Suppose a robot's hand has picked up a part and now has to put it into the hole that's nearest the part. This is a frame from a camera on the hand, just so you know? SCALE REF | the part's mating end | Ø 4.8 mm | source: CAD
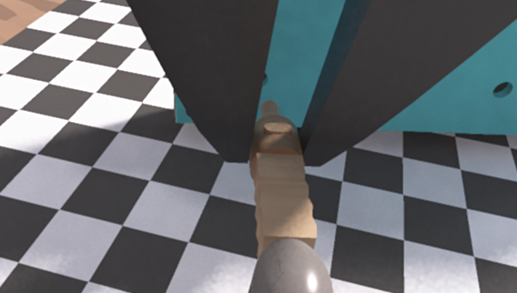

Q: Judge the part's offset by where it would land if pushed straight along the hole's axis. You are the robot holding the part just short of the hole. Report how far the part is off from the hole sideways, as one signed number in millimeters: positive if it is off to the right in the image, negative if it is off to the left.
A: +2 mm
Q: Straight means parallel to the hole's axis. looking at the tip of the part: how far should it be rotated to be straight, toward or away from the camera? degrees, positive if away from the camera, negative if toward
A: -6°
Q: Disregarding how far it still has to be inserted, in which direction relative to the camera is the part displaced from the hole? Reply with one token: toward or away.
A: away
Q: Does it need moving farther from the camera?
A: No.
